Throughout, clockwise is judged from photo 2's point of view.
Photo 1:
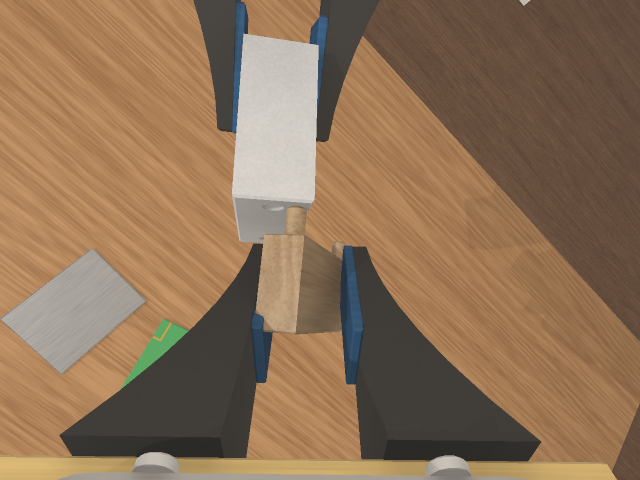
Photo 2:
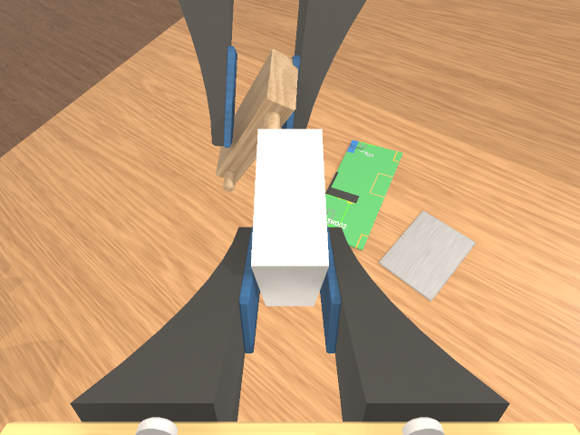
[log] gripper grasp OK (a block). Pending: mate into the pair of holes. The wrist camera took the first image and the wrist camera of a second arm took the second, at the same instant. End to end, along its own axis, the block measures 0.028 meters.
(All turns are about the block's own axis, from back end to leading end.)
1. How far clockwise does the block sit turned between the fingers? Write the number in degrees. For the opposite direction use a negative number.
20

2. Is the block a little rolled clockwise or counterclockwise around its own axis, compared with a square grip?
clockwise
